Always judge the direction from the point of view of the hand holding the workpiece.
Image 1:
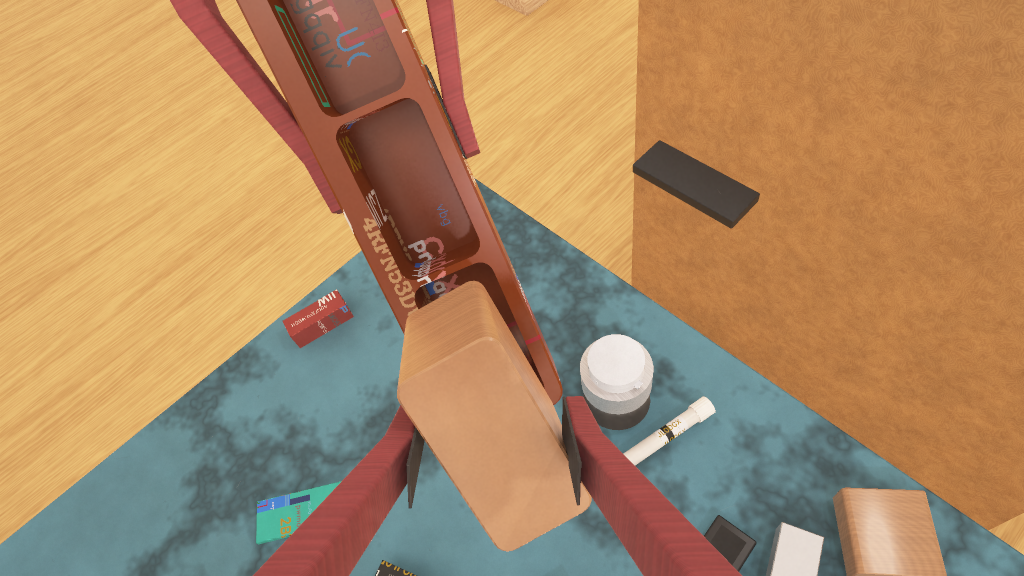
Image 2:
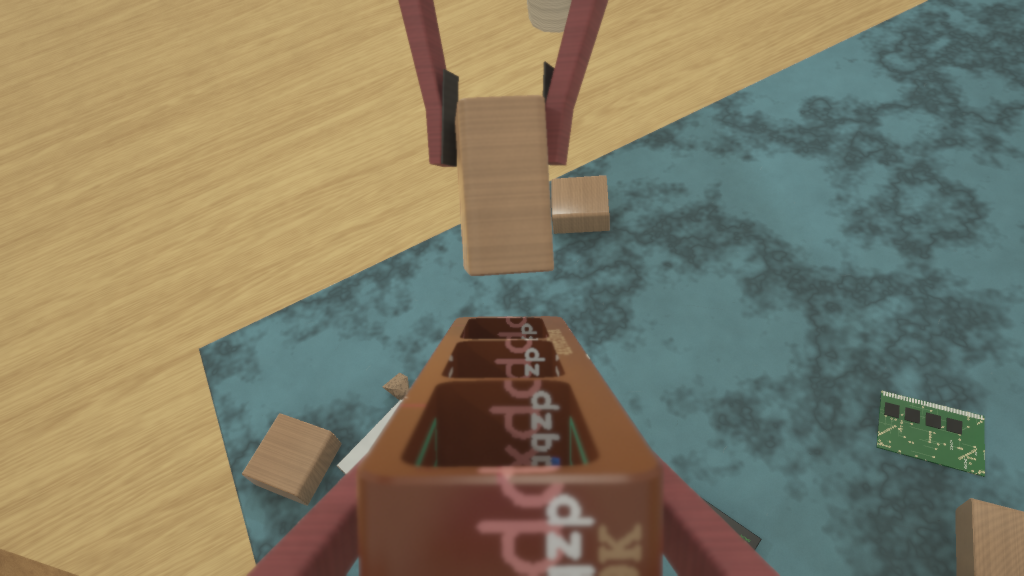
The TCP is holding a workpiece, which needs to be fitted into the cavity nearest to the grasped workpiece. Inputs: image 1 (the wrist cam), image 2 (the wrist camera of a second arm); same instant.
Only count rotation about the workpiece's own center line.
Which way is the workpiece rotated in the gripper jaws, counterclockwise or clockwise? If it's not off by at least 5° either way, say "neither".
Counterclockwise
